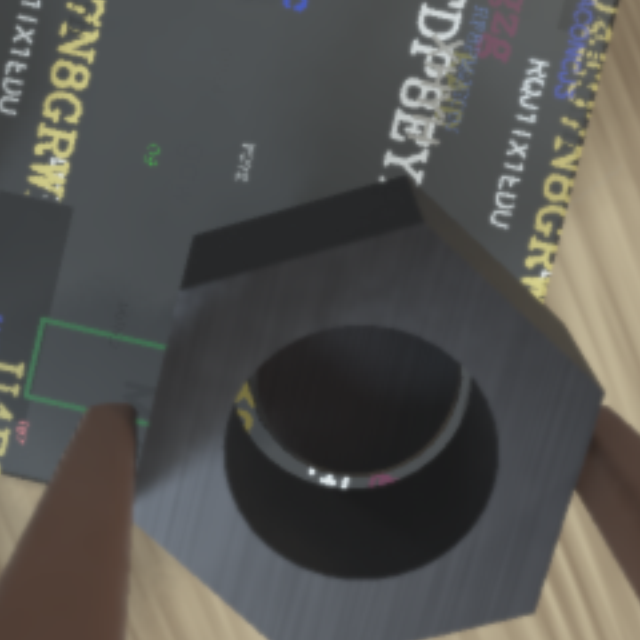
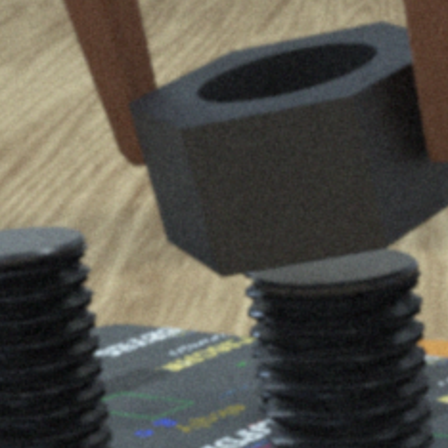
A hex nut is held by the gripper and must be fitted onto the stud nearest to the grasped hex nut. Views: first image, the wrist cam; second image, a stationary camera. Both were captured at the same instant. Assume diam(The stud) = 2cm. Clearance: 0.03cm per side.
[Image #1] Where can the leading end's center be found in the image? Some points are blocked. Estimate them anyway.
[350, 377]
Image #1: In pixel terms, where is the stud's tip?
[357, 374]
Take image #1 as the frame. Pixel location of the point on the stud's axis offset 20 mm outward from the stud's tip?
[389, 421]
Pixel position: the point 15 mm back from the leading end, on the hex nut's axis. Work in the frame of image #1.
[358, 445]
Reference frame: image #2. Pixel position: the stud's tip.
[334, 265]
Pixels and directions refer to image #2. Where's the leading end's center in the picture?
[322, 215]
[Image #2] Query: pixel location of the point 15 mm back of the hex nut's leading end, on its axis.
[291, 89]
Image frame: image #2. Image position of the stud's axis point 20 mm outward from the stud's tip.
[317, 90]
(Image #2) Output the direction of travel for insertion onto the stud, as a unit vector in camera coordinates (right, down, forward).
[0.08, 0.95, 0.29]
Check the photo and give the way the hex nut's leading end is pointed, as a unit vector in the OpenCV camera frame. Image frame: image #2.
[0.22, 0.89, 0.40]
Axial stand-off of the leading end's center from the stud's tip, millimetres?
6 mm
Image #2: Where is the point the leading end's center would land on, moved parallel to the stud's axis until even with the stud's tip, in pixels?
[327, 263]
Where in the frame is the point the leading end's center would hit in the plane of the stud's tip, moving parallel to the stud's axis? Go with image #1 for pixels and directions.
[343, 366]
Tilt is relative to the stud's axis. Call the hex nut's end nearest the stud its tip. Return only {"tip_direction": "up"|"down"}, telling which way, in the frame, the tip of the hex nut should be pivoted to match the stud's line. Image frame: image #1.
{"tip_direction": "down"}
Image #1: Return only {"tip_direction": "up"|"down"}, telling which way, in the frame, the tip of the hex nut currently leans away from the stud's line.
{"tip_direction": "up"}
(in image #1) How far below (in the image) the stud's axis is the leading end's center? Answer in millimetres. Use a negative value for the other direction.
-1
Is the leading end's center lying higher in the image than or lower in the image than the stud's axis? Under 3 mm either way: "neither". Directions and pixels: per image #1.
neither
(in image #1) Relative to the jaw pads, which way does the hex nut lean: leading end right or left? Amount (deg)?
Right, 4°
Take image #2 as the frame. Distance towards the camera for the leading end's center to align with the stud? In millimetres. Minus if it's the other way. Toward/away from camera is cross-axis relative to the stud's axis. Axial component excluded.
1
